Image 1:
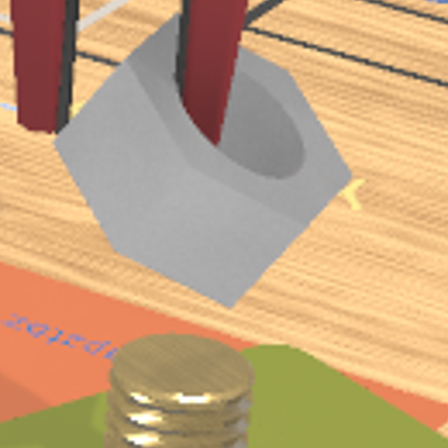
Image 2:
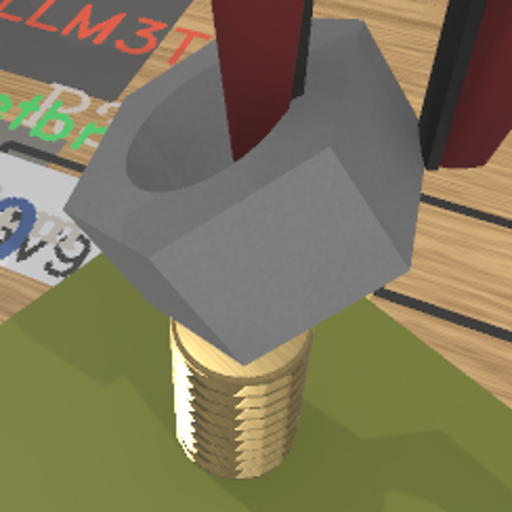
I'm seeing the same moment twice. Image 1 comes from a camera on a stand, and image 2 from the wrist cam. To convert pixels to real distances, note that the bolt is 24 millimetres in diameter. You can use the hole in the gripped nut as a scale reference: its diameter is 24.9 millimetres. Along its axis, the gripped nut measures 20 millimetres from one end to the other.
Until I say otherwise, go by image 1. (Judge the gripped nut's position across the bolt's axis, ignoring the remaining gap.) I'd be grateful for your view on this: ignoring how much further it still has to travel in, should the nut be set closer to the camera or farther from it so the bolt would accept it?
closer
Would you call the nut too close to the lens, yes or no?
No
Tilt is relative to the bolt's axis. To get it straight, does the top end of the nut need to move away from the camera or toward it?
Away
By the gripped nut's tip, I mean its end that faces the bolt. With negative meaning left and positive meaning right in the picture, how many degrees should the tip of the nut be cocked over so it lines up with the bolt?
31°
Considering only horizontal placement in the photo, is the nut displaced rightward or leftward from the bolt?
It's displaced leftward.
